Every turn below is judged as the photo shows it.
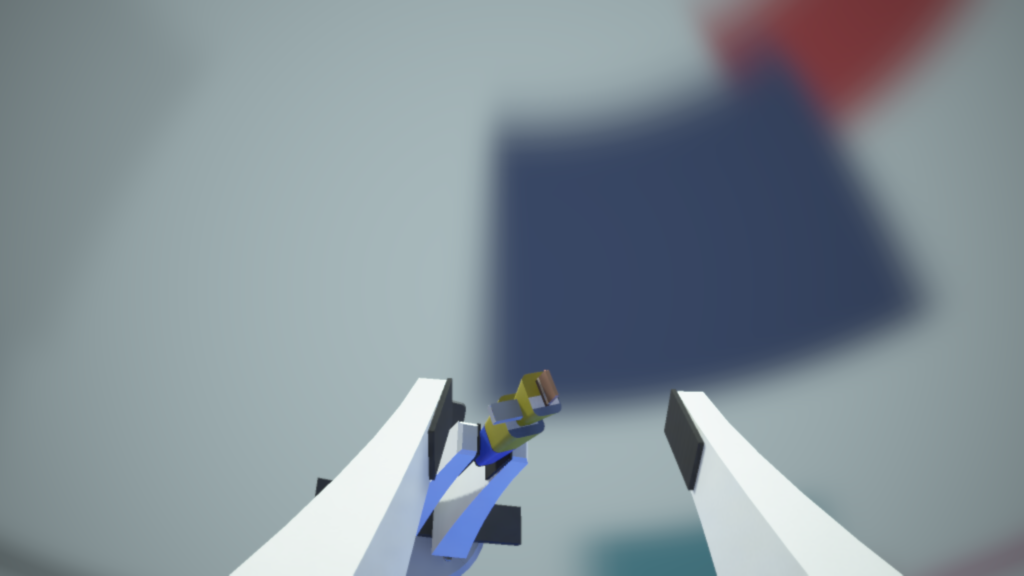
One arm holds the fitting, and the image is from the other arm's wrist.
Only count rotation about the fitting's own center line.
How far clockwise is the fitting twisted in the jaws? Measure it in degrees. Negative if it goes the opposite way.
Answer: -21
